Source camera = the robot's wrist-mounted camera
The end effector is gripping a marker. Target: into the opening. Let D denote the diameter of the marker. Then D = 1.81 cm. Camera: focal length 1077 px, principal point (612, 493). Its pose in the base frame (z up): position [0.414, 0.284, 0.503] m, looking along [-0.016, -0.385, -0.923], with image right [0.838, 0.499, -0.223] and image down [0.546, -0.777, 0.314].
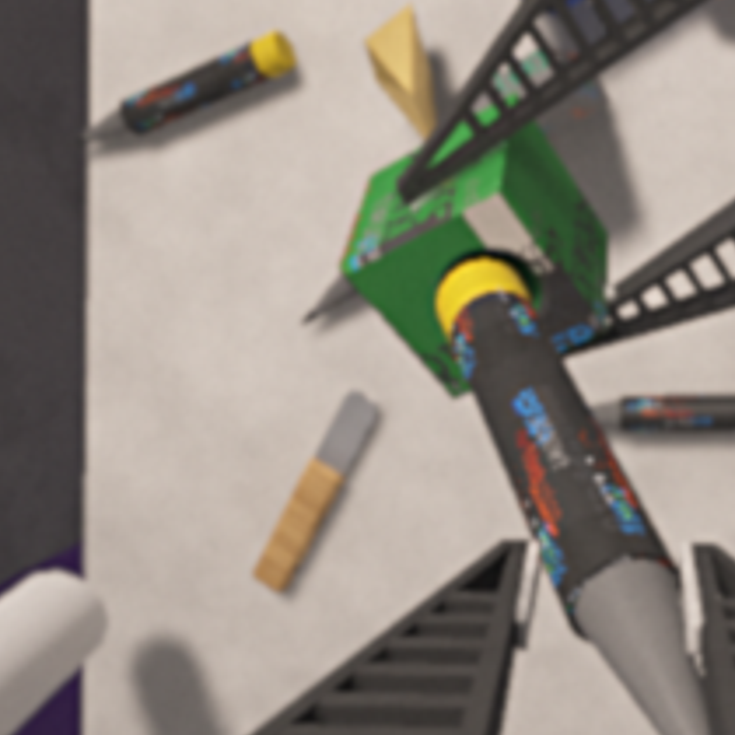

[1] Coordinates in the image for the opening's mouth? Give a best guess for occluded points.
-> (494, 294)

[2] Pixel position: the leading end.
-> (480, 299)

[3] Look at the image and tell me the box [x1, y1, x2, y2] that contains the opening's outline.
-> [447, 254, 541, 331]

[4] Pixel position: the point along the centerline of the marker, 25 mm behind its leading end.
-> (510, 362)

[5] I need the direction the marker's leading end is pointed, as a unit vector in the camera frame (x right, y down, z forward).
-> [-0.32, -0.61, 0.72]

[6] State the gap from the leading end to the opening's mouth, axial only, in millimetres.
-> 22.1

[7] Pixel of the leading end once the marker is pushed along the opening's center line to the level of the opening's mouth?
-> (490, 241)

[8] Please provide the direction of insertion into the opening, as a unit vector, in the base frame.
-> [-0.39, 0.29, -0.88]

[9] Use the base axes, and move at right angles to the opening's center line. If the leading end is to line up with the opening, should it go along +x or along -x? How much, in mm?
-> 5.2 mm +x

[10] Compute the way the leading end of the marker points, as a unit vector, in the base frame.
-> [-0.61, 0.04, -0.79]

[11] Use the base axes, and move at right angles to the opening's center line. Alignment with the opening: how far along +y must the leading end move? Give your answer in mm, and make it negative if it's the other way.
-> -11.6

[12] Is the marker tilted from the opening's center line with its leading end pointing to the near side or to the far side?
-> far side

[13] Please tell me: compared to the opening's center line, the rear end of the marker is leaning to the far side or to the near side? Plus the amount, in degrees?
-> 9° to the near side

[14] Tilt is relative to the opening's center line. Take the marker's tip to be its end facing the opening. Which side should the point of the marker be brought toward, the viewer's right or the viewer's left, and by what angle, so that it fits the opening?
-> The viewer's right, 18°

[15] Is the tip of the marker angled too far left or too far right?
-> Too far left

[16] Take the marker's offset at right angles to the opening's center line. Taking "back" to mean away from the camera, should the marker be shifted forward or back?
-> back
